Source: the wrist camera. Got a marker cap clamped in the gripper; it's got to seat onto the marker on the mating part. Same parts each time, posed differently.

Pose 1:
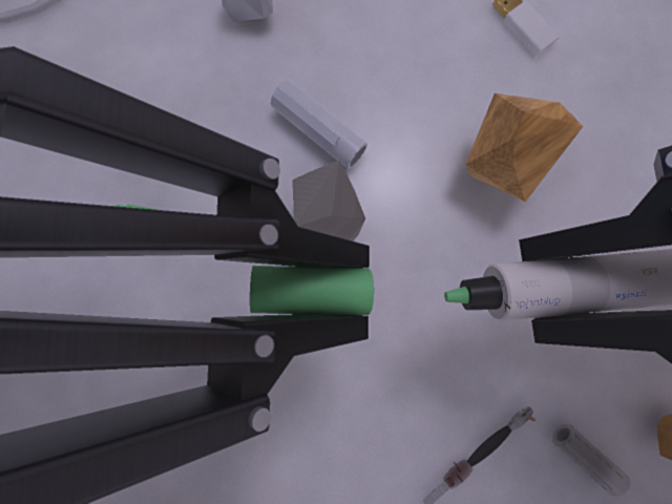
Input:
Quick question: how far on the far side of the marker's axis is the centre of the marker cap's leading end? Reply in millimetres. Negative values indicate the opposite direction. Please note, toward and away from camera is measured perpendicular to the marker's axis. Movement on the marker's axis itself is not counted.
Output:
-1.2
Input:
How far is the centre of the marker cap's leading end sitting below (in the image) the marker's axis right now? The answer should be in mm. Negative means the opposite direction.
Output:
-3.7
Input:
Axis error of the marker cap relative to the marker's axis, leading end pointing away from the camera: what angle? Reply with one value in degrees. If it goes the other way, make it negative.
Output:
5
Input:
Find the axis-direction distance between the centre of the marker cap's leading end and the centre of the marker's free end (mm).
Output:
24.1 mm

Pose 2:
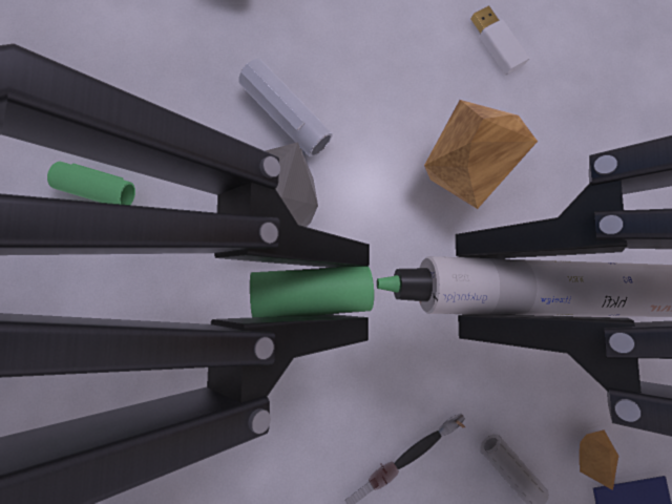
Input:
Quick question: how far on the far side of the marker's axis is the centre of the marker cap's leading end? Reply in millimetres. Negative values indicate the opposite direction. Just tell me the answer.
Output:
0.7
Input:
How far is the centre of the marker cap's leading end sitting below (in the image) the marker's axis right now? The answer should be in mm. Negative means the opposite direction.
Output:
1.4
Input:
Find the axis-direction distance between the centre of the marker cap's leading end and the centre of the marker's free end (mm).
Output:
2.5 mm

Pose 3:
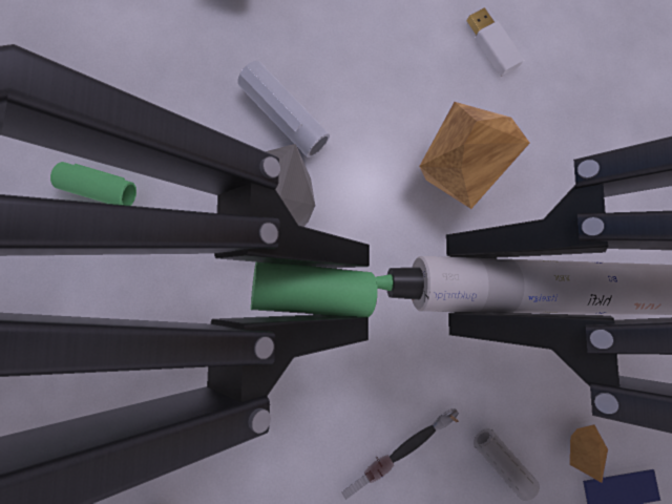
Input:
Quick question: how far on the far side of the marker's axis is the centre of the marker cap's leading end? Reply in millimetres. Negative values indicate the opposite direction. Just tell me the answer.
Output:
-2.8
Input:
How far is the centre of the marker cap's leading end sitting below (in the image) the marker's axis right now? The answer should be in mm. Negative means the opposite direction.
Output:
3.9
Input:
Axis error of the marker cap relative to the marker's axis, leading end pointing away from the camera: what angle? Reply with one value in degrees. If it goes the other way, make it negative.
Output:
8
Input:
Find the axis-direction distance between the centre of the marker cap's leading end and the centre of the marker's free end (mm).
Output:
1.2 mm

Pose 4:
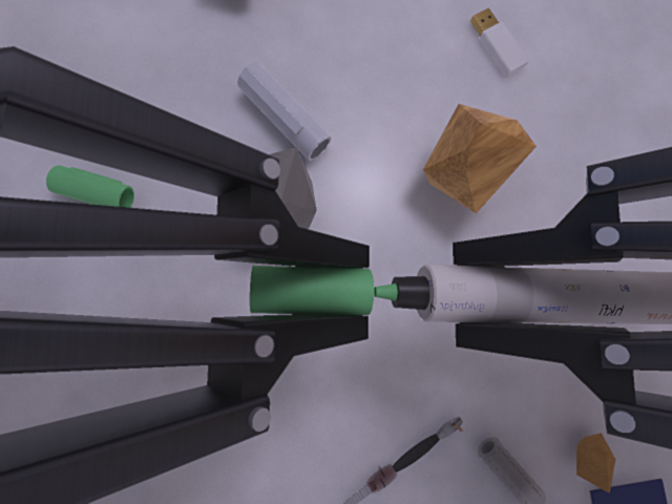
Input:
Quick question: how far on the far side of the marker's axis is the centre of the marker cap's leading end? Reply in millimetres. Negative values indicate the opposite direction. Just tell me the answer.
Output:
0.0
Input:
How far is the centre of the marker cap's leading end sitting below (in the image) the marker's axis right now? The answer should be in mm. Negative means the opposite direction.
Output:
0.0
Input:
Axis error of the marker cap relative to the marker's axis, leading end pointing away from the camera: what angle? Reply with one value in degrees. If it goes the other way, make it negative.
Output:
0
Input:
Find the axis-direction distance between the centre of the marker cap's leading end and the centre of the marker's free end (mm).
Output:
1.9 mm

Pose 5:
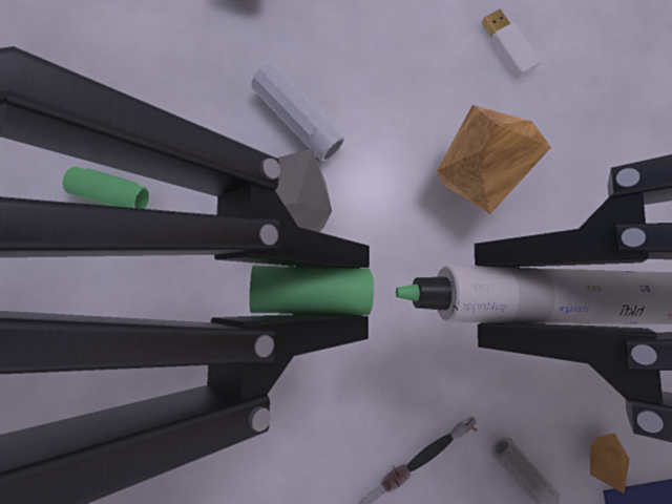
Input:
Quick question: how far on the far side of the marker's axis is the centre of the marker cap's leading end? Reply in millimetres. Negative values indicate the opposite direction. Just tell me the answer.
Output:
0.0
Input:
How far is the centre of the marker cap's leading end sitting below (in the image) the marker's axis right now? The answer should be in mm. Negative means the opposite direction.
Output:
0.0
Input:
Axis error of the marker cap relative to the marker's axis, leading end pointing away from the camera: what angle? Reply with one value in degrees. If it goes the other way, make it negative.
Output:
0
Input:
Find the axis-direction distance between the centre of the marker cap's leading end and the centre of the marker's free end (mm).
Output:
8.8 mm

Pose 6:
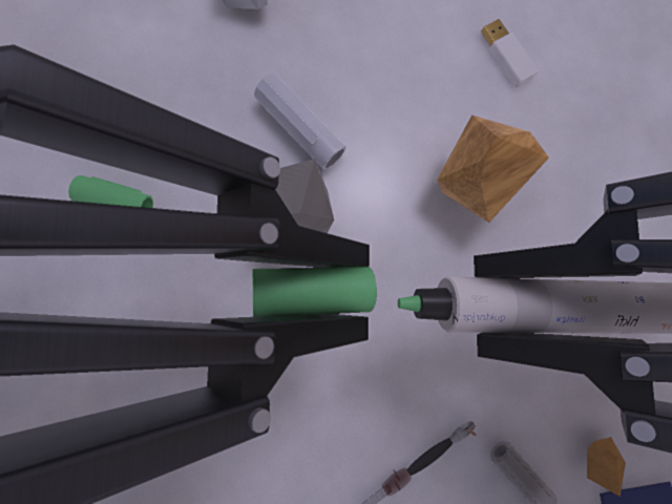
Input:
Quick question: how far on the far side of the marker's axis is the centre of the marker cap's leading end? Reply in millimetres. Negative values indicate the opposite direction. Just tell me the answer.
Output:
-2.7
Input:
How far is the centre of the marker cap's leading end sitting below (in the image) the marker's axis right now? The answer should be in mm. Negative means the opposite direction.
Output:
-4.3
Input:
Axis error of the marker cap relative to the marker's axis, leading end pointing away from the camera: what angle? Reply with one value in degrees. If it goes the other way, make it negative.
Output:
6
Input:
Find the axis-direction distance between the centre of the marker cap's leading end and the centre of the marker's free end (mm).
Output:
10.2 mm

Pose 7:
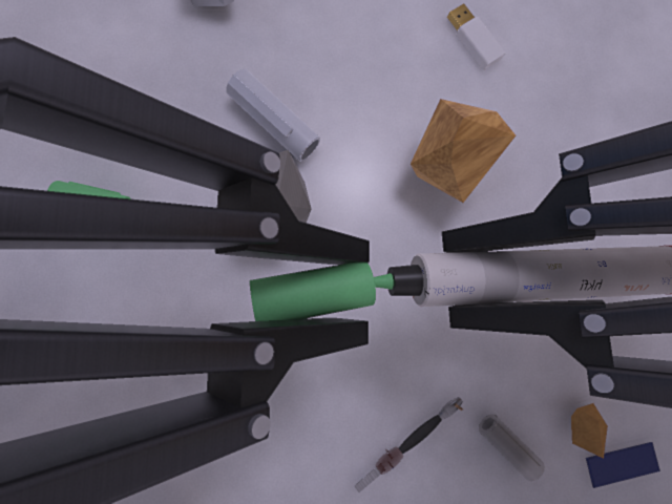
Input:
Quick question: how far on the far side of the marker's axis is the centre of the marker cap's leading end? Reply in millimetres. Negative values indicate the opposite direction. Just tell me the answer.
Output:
-7.3
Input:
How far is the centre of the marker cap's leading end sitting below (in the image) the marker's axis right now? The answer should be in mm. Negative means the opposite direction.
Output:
0.1
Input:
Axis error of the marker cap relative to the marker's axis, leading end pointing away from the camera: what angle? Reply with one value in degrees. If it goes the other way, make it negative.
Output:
1
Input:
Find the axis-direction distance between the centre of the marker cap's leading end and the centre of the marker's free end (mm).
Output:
3.0 mm

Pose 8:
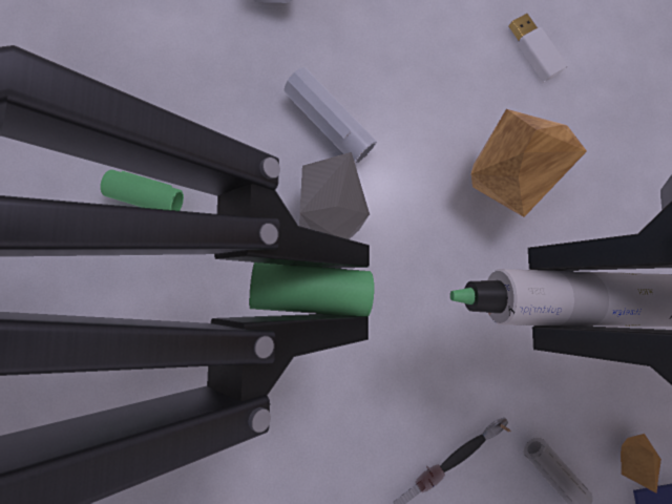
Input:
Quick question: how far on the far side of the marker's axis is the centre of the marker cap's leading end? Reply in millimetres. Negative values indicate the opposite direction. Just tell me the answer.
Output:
0.5
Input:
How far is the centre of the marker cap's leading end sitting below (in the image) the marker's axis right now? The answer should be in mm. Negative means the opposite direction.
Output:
0.0
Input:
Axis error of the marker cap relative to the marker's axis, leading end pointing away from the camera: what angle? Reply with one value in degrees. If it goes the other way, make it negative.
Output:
0
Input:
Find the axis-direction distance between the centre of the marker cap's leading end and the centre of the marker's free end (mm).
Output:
26.5 mm
